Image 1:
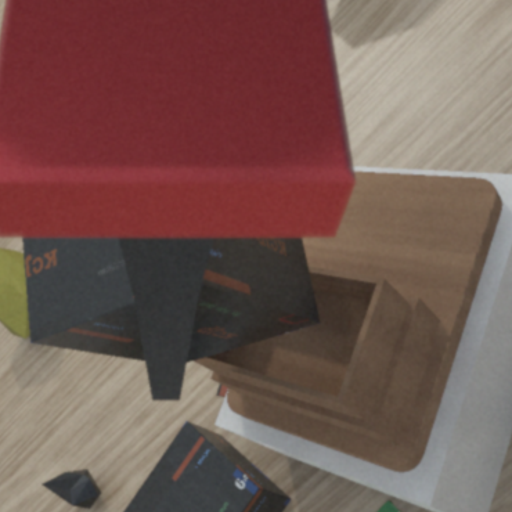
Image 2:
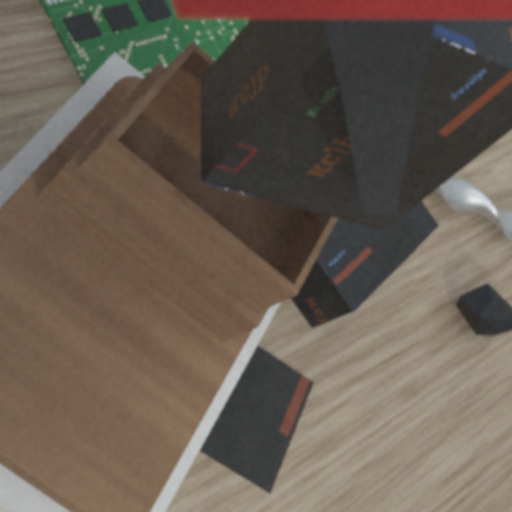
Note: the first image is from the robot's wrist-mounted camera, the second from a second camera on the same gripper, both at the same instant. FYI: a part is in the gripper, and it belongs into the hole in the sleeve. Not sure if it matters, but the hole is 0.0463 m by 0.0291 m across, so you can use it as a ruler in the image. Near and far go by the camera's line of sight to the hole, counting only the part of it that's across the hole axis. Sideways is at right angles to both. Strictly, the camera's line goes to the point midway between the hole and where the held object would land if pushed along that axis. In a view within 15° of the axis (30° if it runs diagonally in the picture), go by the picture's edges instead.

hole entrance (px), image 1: (277, 320)
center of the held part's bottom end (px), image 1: (235, 299)
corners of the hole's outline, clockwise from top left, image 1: (227, 258), (376, 283), (337, 396), (191, 353)
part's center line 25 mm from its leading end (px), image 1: (177, 280)
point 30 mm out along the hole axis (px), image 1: (214, 276)
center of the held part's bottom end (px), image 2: (293, 156)
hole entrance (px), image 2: (242, 164)
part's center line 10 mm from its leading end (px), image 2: (320, 130)
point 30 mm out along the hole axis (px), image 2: (319, 108)
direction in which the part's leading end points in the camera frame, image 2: [-0.60, 0.57, 0.56]
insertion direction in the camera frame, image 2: [-0.59, 0.41, 0.69]
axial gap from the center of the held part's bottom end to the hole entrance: 13.3 mm
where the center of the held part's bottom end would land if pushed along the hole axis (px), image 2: (260, 179)
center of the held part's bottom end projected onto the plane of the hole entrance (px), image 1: (262, 317)

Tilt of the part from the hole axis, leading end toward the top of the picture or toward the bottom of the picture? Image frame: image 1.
up

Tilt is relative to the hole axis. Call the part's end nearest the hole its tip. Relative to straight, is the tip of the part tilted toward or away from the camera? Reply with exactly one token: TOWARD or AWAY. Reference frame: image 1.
AWAY

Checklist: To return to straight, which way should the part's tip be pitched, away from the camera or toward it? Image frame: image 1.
The tip should be pitched 7° toward the camera.

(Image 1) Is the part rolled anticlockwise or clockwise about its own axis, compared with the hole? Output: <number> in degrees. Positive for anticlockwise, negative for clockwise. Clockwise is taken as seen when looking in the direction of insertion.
28

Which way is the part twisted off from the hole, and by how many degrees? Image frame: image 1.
Counterclockwise, 28°

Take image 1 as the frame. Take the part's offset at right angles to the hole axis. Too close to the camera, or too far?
Too far.

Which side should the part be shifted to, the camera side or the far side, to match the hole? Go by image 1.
The camera side, 4.7 mm.
